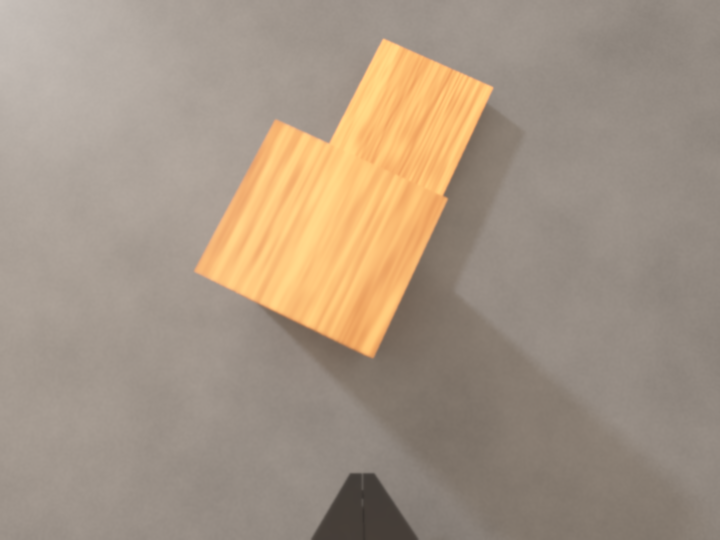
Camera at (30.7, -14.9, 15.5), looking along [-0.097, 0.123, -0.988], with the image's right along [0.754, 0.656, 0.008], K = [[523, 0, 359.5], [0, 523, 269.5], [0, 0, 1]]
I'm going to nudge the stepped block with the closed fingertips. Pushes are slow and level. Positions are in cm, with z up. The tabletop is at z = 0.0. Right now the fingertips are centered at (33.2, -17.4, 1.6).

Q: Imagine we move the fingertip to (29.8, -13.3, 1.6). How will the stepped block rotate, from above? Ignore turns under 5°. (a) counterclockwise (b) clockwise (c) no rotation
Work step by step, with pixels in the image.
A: The push goes from (362, 496) to (368, 286).
In the image, it goes mostly up.
The center of mass is at (346, 234). Projected to the push's height, it's at (347, 241).
The push's line passes right of the center of mass.
Pushing up, right of the center of mass, turns it counterclockwise.
Answer: a
